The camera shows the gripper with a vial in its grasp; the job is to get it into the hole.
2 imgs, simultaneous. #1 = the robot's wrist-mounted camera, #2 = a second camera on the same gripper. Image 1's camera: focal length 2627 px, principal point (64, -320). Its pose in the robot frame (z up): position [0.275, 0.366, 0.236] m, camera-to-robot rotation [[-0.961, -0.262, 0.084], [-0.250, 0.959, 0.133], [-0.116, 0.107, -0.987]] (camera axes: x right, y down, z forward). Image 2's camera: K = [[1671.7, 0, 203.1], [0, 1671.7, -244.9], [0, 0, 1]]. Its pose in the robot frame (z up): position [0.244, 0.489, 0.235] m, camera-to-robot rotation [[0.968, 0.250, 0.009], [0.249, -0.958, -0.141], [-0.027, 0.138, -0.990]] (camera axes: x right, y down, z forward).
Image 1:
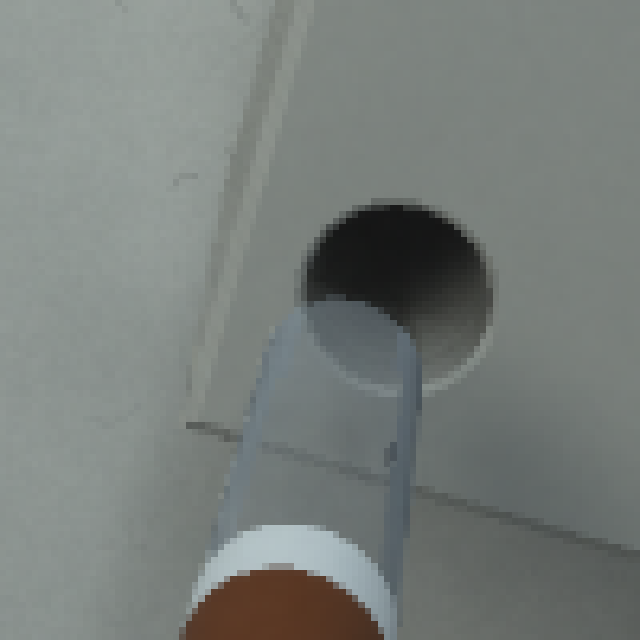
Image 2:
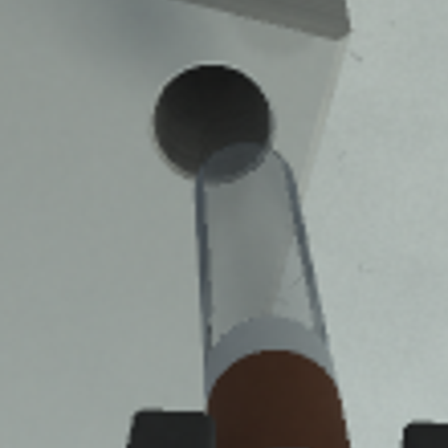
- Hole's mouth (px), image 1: (397, 299)
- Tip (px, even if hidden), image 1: (342, 372)
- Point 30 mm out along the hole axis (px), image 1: (402, 475)
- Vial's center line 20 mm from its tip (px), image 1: (318, 495)
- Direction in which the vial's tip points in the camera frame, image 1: [0.17, -0.09, 0.98]
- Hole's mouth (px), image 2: (212, 123)
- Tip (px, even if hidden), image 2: (244, 187)
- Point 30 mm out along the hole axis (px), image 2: (205, 239)
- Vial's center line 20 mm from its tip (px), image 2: (256, 280)
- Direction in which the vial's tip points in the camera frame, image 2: [-0.03, -0.16, 0.99]
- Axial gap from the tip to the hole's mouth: 16.1 mm
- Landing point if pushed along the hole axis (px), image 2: (245, 129)
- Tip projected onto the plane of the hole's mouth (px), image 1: (345, 287)

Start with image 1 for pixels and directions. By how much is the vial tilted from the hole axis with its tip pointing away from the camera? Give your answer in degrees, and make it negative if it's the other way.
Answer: 1

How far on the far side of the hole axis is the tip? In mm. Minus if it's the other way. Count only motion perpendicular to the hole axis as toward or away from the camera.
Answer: -0.8

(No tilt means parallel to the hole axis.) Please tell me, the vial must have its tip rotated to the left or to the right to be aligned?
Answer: To the left.

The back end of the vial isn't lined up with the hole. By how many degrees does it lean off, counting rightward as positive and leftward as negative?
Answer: -3°

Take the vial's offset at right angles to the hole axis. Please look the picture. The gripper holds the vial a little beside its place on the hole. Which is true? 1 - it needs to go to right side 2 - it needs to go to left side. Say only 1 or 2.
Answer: 1

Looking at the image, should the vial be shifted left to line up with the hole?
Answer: No

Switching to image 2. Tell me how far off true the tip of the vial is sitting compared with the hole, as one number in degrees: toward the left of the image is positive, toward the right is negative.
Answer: 3°

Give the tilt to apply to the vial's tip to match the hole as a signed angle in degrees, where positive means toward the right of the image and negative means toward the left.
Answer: +3°
